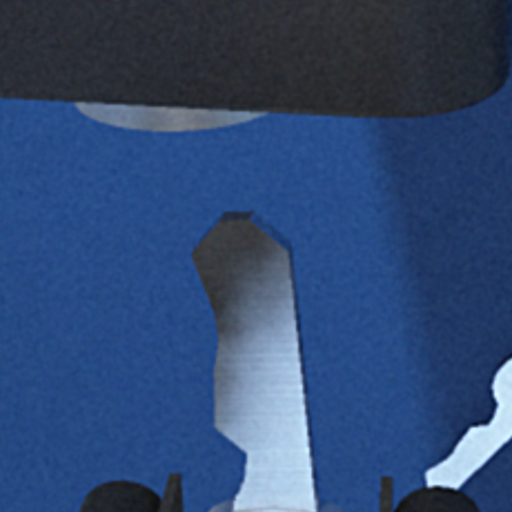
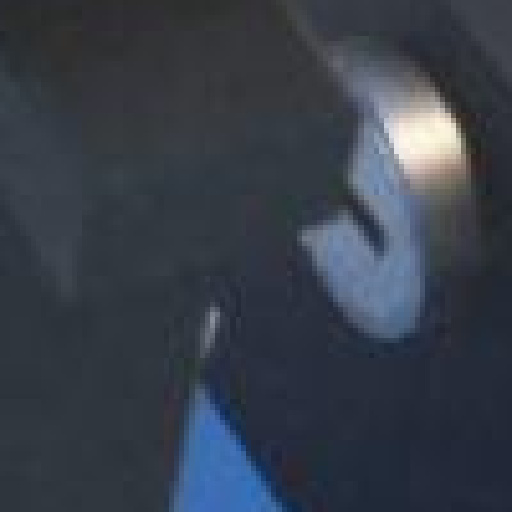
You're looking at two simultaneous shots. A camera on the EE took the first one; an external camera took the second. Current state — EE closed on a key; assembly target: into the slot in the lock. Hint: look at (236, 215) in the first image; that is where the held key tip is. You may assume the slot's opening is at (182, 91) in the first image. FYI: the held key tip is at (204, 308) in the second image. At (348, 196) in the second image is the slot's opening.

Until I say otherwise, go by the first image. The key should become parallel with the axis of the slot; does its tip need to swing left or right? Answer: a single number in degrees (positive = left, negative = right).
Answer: -4
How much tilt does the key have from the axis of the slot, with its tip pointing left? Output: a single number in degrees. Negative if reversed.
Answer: 4
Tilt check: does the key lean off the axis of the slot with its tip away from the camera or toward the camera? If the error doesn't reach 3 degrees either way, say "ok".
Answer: ok
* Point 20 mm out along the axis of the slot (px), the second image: (33, 299)
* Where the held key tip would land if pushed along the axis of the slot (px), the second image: (378, 250)
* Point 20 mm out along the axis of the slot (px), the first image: (195, 310)
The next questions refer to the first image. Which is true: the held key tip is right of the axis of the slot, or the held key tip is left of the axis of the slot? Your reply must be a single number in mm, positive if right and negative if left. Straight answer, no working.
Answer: 3.8
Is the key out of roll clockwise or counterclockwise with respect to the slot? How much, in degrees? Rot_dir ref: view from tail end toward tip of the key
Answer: 3 degrees clockwise
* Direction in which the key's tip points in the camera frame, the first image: [-0.06, -0.91, -0.42]
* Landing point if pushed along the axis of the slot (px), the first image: (230, 90)
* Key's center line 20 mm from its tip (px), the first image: (261, 417)
